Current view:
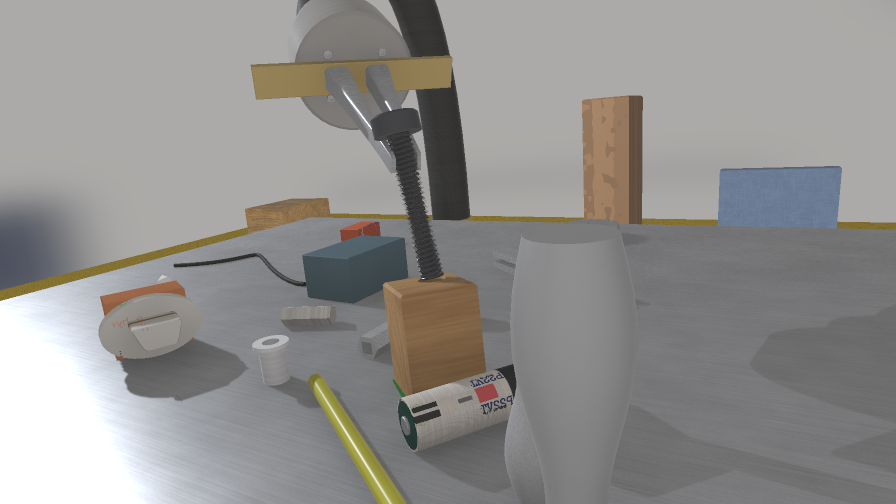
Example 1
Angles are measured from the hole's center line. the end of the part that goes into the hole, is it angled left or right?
right
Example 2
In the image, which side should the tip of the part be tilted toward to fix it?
Left
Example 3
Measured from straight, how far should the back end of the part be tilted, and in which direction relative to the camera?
4°, toward the camera
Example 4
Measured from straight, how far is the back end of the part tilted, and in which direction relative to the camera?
4°, away from the camera
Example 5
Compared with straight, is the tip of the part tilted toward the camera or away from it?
The tip is tilted 4° toward the camera.
